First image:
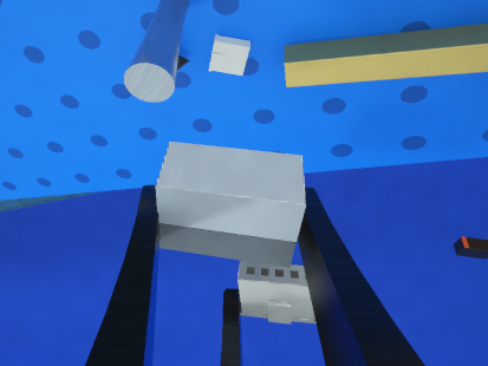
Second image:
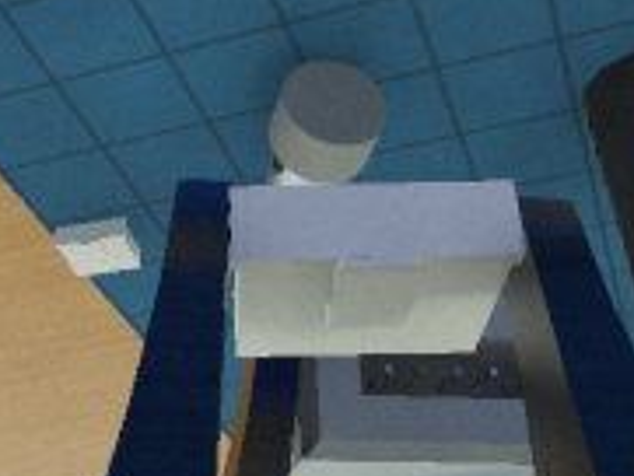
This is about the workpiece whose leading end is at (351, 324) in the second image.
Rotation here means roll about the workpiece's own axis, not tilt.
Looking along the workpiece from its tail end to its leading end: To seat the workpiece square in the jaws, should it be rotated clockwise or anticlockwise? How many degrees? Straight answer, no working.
clockwise, 4.8 degrees

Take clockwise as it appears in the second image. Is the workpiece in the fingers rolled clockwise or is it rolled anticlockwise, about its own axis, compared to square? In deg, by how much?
anticlockwise, 4.8 degrees

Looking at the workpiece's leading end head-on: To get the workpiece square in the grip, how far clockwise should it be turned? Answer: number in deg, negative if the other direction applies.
-4.8

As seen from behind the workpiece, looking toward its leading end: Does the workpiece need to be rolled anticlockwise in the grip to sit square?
no

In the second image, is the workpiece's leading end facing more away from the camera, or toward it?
away

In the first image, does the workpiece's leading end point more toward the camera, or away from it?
toward
